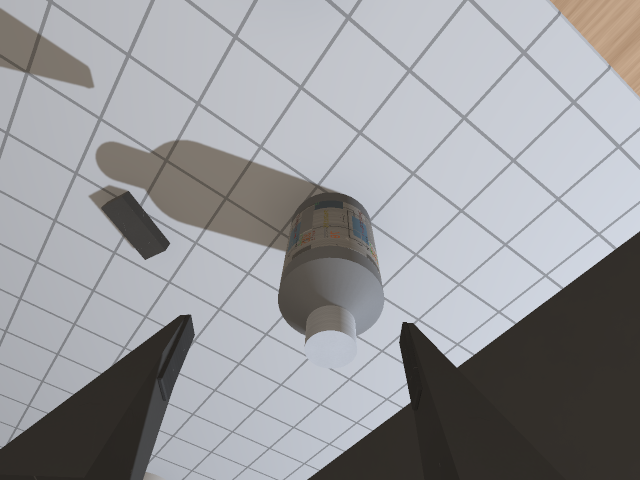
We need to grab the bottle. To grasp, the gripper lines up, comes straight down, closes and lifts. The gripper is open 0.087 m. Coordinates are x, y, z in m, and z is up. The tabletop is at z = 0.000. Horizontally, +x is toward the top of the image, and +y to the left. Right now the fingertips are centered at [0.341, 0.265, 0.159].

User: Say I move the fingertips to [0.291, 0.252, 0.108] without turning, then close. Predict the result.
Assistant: It's held firmly, and lifts cleanly.
